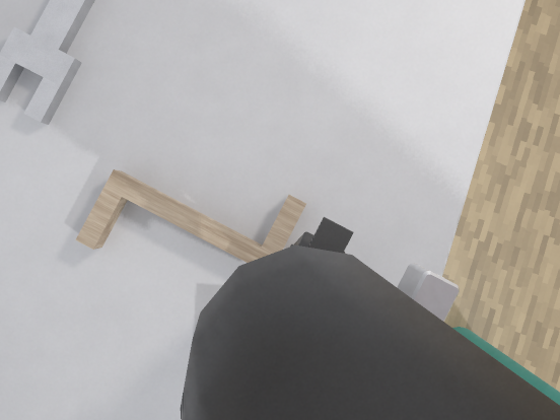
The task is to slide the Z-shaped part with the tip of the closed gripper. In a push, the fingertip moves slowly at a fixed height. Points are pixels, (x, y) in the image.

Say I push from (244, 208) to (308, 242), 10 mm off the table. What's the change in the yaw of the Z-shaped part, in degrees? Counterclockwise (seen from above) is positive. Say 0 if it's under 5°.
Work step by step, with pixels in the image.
In the image, it goes mostly right.
The center of mass is at (193, 221).
The push's line passes above the center of mass.
Pushing right, above the center of mass, turns it clockwise.
Answer: -6
